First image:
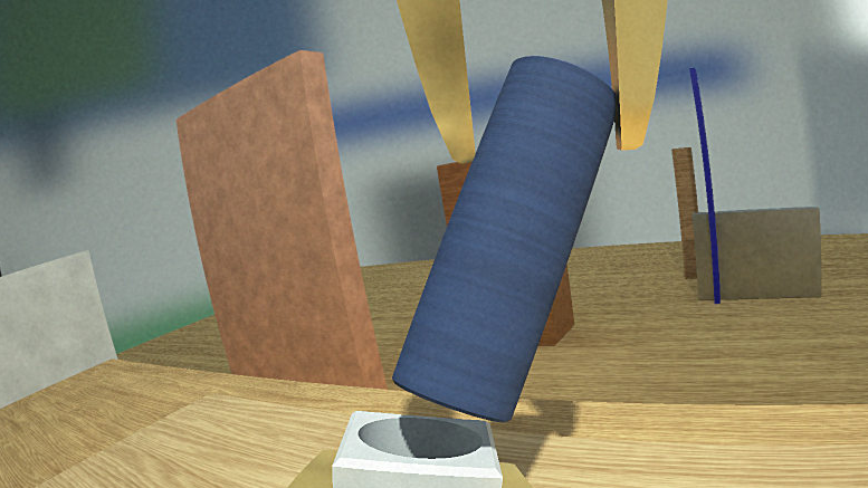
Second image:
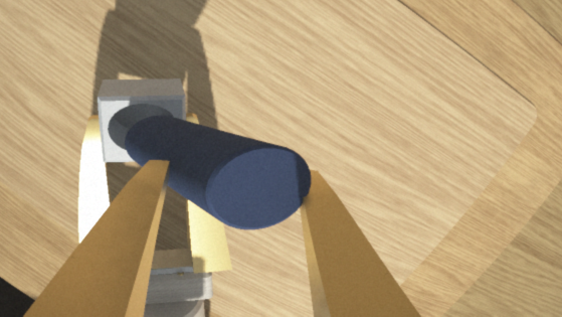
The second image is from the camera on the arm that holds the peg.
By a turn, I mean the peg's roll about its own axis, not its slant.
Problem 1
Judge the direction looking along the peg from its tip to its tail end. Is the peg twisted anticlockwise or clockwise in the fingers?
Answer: clockwise
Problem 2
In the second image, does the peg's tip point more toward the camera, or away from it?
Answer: away
